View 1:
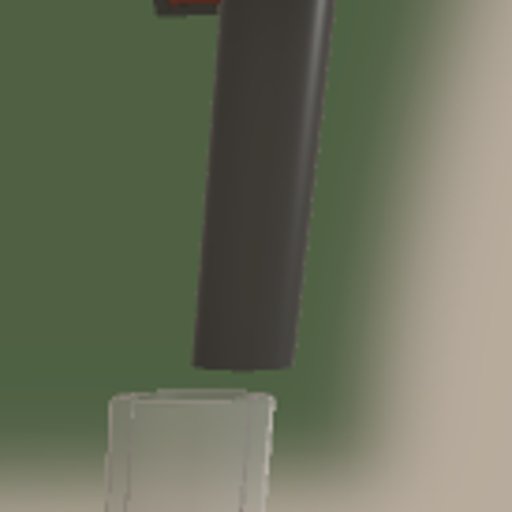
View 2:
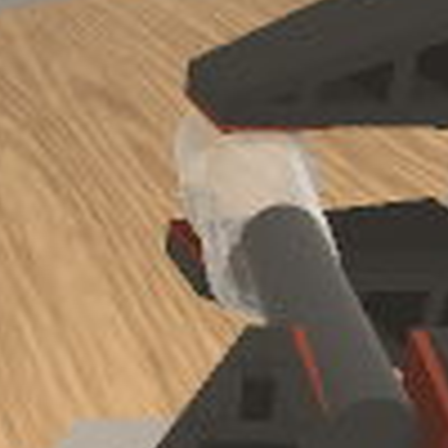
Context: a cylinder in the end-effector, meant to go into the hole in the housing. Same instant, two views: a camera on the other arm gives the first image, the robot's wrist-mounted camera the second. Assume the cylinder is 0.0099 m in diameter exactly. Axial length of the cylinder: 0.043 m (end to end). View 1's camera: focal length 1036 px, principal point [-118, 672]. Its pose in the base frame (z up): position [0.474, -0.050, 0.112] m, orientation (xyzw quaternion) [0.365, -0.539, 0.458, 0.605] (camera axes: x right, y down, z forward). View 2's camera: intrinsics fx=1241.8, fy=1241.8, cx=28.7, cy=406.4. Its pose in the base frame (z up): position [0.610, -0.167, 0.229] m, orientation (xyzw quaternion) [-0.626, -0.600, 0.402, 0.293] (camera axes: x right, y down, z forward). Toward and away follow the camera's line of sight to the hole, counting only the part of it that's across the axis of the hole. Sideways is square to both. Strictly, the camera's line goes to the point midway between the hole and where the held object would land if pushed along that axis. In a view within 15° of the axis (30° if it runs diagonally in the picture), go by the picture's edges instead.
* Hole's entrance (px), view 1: [190, 395]
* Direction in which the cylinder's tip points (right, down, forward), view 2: [-0.02, -0.54, 0.84]
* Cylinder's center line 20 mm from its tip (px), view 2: [315, 321]
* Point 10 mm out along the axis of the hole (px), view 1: [197, 291]
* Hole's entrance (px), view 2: [272, 269]
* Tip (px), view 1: [241, 365]
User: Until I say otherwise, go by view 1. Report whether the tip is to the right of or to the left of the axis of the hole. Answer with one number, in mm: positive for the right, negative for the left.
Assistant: 5
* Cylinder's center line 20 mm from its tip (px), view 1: [263, 144]
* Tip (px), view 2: [279, 241]
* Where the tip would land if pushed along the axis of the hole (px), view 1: [239, 394]
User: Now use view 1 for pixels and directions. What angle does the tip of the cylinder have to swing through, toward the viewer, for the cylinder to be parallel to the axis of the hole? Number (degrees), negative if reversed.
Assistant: 3
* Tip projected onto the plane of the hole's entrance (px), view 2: [276, 231]
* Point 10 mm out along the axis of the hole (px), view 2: [283, 306]
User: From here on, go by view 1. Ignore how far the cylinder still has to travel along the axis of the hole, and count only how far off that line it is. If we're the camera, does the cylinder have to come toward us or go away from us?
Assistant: toward us
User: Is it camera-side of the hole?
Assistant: No.
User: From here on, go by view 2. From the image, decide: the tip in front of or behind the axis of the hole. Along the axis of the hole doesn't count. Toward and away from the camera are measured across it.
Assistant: In front
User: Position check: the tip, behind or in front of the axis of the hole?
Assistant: In front
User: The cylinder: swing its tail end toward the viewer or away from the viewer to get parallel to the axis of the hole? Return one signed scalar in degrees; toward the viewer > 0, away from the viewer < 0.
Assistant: 1
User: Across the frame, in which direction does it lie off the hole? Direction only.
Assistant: right
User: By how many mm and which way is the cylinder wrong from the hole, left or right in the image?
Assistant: 2 mm right
